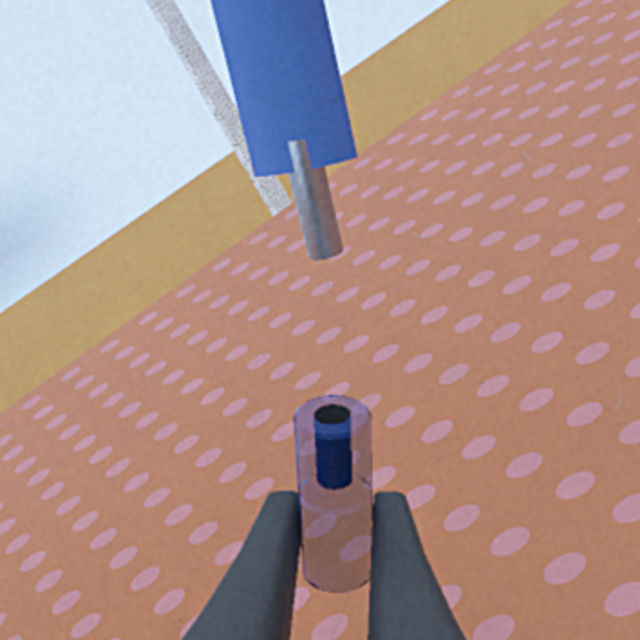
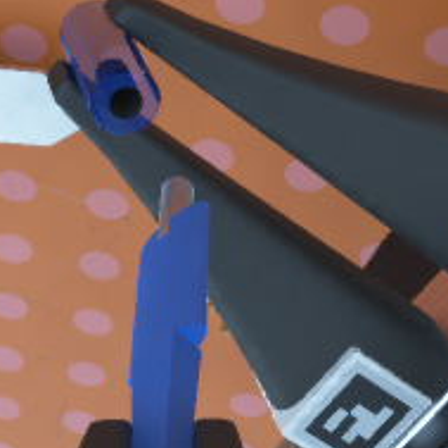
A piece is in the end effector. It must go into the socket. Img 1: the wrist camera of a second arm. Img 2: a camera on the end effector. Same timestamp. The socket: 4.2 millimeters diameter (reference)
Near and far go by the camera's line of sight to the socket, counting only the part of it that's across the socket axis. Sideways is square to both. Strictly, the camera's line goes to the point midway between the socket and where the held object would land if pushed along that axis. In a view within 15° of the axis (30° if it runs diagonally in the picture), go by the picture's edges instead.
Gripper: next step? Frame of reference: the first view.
Swing the piece's rear end 11° right and 10° closer to the camera, pivoting on its tip. Move the piece 2 mm farther from the camera. Then guide it straight in.
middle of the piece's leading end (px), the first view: x=326, y=254
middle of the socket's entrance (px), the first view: x=332, y=414
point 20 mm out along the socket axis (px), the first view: x=326, y=253
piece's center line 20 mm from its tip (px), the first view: x=279, y=54
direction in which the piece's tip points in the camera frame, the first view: [0.20, 0.88, 0.43]
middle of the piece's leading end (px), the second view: x=177, y=190
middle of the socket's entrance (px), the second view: x=126, y=103
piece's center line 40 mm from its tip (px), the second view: x=163, y=407
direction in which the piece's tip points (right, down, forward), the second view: [0.00, -0.59, 0.81]
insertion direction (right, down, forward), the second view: [-0.25, -0.54, 0.80]
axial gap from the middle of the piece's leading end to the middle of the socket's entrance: 21 mm
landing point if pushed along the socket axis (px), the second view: x=139, y=111
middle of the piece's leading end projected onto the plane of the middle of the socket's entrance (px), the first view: x=332, y=424
